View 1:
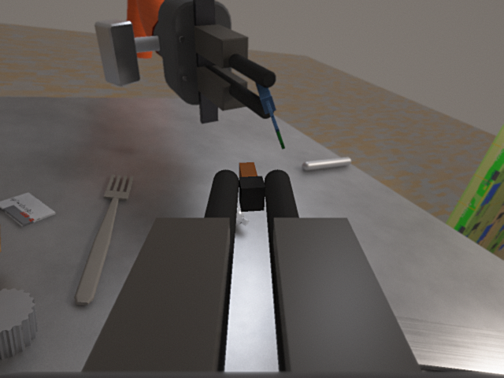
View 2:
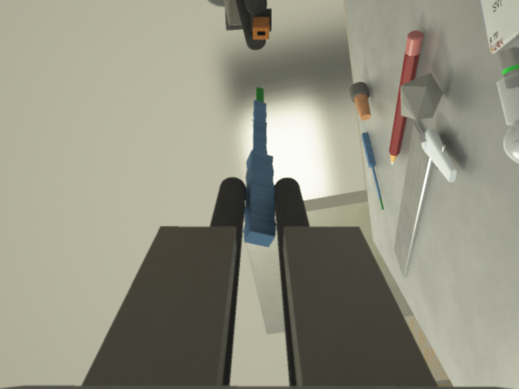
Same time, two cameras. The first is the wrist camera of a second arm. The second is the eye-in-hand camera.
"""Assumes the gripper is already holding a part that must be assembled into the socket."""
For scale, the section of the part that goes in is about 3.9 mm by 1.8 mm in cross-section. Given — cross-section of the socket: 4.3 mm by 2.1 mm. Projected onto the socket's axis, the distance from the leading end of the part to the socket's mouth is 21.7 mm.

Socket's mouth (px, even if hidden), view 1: x=246, y=170
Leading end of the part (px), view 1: x=282, y=146
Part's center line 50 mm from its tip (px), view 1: x=270, y=109
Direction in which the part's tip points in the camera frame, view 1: [0.09, 0.56, -0.83]
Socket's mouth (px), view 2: x=261, y=33
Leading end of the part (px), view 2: x=259, y=89
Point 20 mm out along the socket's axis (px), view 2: x=261, y=49
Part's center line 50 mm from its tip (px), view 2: x=259, y=147
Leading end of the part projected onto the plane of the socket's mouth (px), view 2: x=260, y=70
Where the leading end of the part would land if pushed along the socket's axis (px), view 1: x=291, y=167
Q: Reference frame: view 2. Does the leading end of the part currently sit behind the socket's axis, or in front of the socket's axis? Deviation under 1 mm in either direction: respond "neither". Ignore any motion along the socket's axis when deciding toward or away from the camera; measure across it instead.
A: Behind
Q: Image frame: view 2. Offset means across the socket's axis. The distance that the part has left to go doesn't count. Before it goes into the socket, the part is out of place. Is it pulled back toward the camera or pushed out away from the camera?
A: Pushed out
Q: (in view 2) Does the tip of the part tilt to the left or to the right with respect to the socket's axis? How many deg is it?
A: Left, 0.1°
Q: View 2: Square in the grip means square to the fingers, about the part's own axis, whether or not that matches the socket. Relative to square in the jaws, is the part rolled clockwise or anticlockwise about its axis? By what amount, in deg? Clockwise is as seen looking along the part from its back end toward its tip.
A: Can't tell exactly from this view: somewhere between 43.0° clockwise and 10.0° clockwise. A closer look or another angle would help.
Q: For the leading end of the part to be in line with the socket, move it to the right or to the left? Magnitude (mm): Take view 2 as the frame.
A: Right, 0.6 mm
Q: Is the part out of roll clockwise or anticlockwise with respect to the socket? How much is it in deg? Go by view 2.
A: Unclear from this view: somewhere between 48.0° clockwise and 15.0° clockwise. I'd look again from closer, or from another side.
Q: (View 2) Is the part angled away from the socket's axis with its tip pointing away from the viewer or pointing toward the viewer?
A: Toward
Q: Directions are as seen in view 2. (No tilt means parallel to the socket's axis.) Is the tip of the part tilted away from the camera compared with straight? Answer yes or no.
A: no
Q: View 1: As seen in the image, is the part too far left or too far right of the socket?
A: Too far right
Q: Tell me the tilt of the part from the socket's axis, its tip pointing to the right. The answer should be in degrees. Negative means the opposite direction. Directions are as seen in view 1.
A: -2.0
